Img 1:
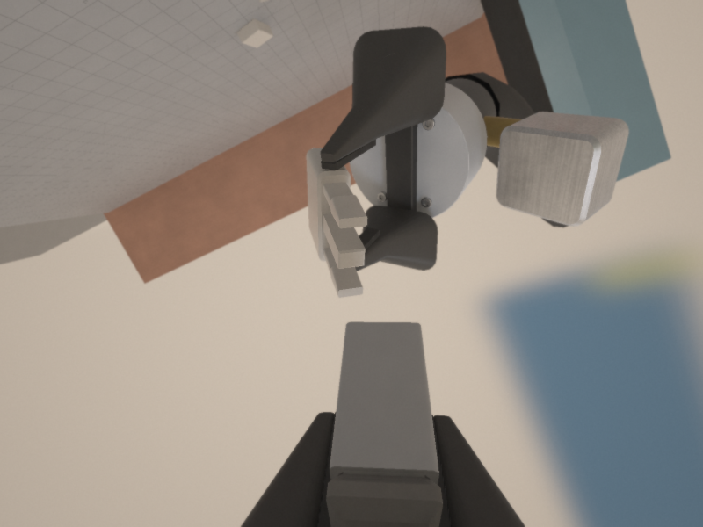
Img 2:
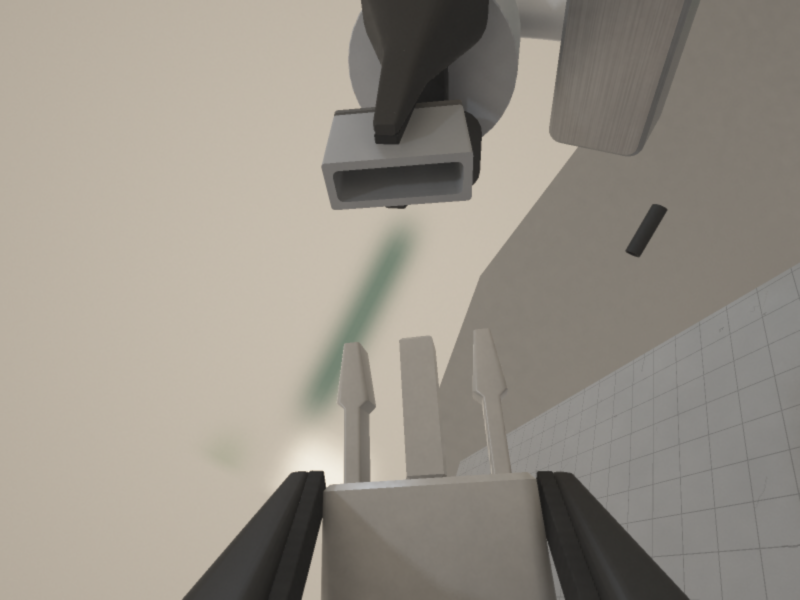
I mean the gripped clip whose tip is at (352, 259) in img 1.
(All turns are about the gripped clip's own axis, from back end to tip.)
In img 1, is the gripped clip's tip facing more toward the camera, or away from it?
toward
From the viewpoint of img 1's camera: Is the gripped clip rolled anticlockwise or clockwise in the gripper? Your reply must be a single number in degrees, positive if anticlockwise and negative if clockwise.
-6
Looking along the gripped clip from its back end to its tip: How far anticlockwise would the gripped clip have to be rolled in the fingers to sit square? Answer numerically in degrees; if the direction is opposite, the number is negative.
-6
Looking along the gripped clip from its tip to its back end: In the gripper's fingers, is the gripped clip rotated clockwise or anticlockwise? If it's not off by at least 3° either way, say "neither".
clockwise
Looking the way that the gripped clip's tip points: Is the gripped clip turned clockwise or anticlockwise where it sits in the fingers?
anticlockwise
